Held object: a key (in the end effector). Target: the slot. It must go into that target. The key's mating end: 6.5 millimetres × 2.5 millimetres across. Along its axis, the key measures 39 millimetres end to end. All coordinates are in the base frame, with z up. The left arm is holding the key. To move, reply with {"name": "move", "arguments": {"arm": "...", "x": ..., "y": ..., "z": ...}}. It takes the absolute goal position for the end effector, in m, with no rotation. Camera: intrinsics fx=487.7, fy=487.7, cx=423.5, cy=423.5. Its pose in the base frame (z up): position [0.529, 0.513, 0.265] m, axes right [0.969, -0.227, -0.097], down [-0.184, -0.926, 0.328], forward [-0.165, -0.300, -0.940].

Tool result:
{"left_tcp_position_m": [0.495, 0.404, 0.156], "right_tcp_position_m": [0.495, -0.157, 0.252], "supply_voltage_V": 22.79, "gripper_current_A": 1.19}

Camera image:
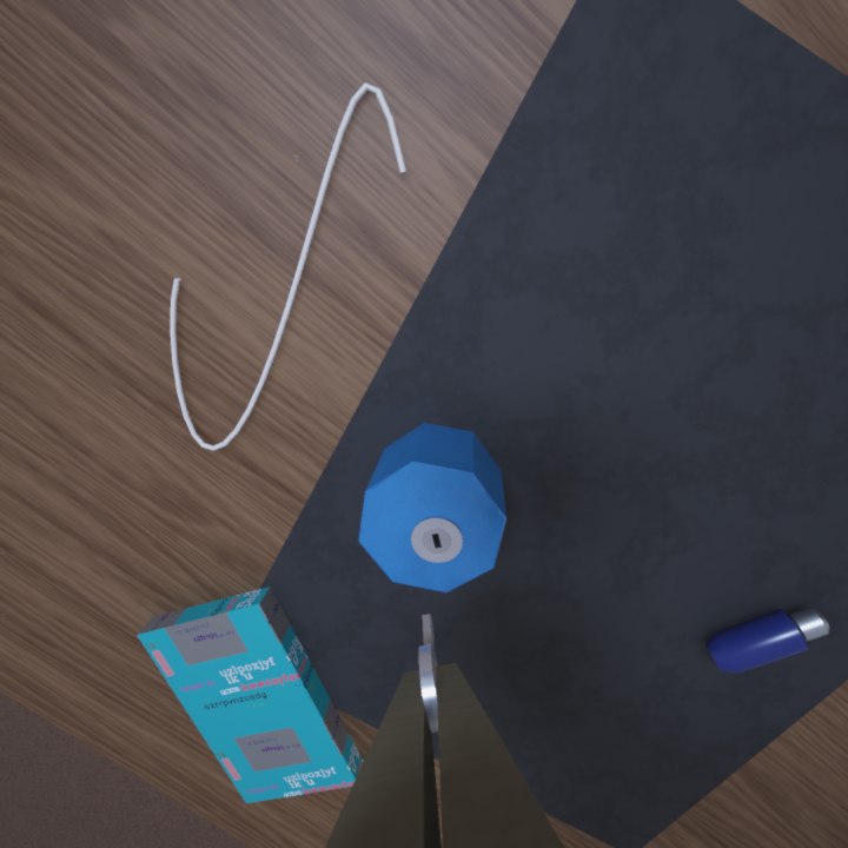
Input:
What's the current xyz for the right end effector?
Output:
[0.495, -0.157, 0.252]
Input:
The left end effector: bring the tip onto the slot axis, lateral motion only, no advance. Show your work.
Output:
Now at [0.495, 0.404, 0.156]
Move by [0.000, 0.001, 0.000]
x: 0.495 + 0.000 = 0.495
y: 0.404 + 0.001 = 0.405
z: 0.156 + 0.000 = 0.156
Answer: {"name": "move", "arguments": {"arm": "left", "x": 0.495, "y": 0.405, "z": 0.156}}
